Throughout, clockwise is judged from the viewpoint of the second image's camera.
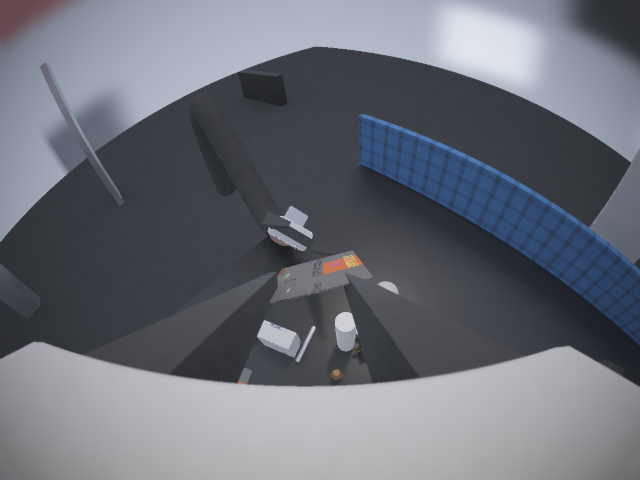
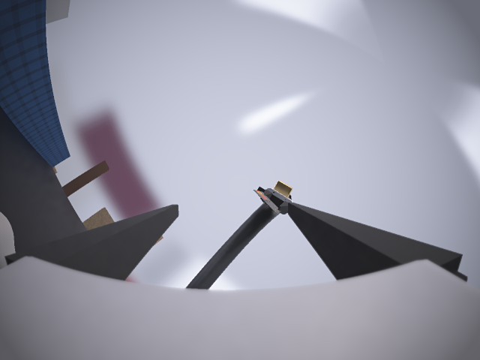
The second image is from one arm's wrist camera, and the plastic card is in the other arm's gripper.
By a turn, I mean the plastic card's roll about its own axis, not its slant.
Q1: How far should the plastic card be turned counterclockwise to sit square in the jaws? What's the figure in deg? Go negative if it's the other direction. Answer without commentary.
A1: 14

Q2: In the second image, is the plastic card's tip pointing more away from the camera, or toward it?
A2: Toward

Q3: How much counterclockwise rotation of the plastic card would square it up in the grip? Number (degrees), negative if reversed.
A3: 14
